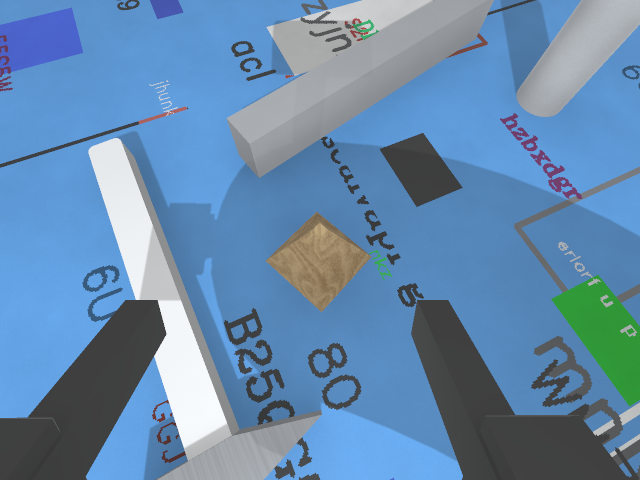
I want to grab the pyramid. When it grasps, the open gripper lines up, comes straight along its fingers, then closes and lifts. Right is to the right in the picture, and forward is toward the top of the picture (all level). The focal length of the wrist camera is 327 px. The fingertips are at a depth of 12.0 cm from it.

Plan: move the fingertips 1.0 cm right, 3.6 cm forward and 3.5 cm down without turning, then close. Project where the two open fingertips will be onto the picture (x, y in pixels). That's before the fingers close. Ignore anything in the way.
[225, 255] and [406, 256]

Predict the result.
It slips out of the fingers as they lift.

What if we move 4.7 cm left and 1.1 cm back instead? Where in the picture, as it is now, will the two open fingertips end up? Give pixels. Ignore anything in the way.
[22, 348] and [285, 347]

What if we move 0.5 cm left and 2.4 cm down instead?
[174, 326] and [387, 326]
